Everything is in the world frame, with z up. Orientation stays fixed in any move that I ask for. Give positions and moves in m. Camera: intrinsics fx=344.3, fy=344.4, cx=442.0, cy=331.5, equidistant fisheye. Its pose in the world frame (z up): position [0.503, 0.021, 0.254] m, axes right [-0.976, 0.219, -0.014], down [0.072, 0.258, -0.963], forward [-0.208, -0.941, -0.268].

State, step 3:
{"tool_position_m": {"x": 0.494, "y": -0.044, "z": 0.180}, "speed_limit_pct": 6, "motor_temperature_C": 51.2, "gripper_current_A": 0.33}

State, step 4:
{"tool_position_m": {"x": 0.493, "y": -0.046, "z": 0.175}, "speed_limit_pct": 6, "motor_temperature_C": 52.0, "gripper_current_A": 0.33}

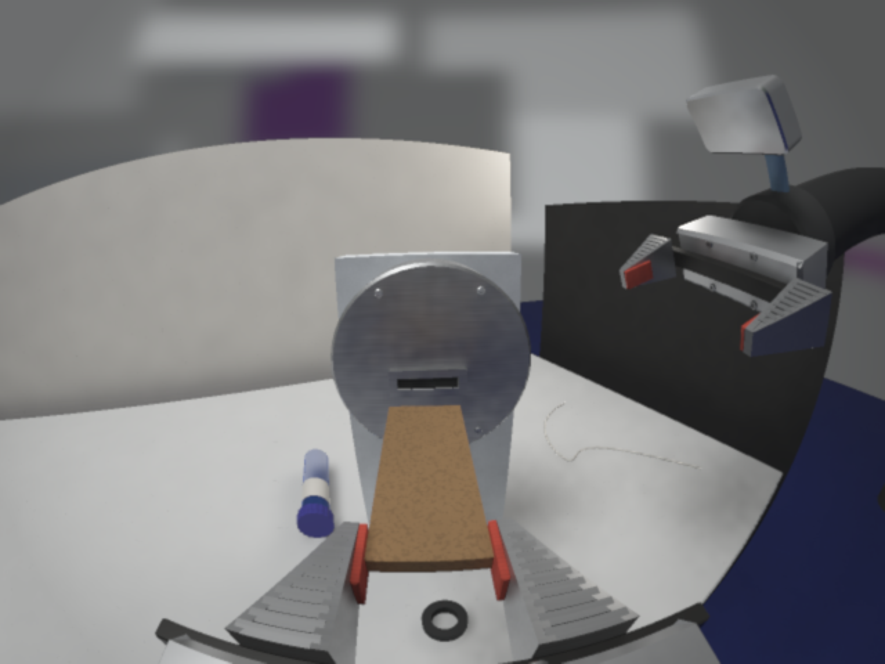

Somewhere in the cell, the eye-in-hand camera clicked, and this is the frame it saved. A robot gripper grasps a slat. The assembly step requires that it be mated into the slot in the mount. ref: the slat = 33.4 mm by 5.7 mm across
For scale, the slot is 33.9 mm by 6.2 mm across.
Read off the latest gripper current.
0.33 A

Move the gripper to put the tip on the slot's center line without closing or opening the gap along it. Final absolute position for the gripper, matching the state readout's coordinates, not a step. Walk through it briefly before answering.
Now at {"x": 0.493, "y": -0.046, "z": 0.175}
Move by {"x": -0.002, "y": 0.000, "z": 0.001}
x: 0.493 - 0.002 = 0.491
y: -0.046 + 0.000 = -0.046
z: 0.175 + 0.001 = 0.176
Answer: {"x": 0.491, "y": -0.046, "z": 0.176}

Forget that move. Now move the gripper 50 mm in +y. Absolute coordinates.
{"x": 0.493, "y": 0.004, "z": 0.175}
